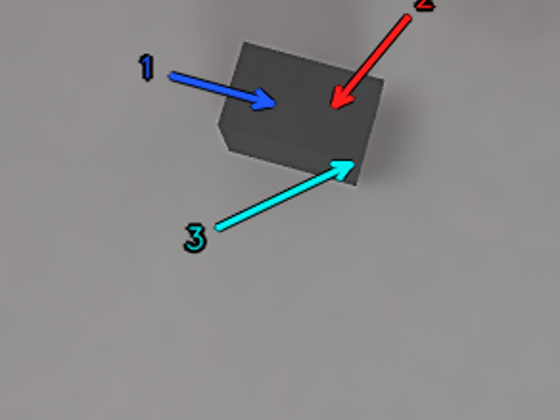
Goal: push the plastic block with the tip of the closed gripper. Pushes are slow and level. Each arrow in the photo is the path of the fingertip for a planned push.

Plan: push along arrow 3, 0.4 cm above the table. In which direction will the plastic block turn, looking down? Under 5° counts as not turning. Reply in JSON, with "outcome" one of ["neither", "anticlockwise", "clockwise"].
{"outcome": "anticlockwise"}
